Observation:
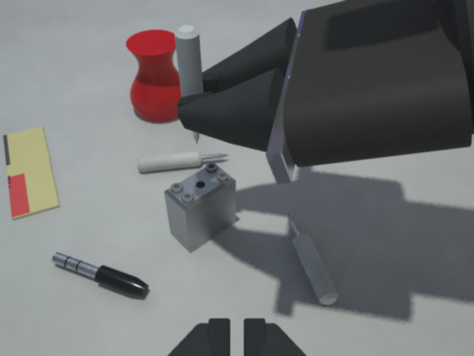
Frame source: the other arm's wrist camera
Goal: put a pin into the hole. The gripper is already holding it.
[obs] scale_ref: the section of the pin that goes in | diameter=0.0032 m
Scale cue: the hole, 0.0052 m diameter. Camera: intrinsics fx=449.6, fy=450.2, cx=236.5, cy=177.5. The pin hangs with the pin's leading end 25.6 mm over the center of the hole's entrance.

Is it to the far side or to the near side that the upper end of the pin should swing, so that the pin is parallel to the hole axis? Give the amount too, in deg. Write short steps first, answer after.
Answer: If it were straight, the pin would be seen about 50° from end-on
It's seen about 50° from end-on
Its upper end leans 50 - 50 = 0°
Answer: 0°

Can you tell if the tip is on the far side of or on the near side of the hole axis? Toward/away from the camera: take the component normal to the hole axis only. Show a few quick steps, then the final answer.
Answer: Tip at (196, 143), hole at (200, 184)
Gap along the axis ≈ 25.6 mm
Pushed straight in, it lands at (199, 178)
Its miss has a component of 5.9 px to the far side
Scale that way ≈ 1.29 px/mm
Offset = 5.9 / 1.29 = 4.6 mm
Answer: Far side
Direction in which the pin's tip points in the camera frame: [0.01, 0.71, 0.70]
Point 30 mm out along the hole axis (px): (197, 142)
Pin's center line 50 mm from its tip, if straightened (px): (190, 55)
